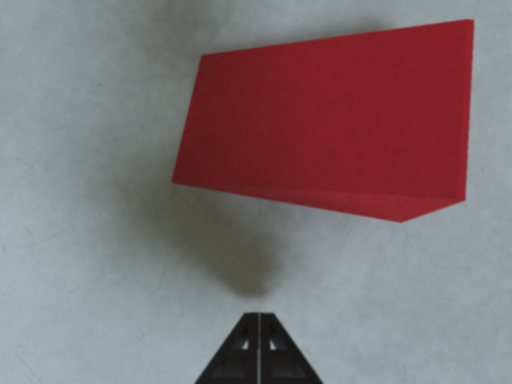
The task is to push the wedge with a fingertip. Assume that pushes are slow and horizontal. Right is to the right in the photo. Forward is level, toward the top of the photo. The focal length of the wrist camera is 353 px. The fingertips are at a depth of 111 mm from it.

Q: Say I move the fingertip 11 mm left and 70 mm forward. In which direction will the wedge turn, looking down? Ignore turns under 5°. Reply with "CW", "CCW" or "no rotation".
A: CW

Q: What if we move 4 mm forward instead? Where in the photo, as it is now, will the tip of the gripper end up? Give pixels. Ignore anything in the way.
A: [259, 308]

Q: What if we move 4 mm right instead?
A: [270, 320]

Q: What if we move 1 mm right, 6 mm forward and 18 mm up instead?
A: [261, 306]

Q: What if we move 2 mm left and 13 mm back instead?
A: [252, 363]
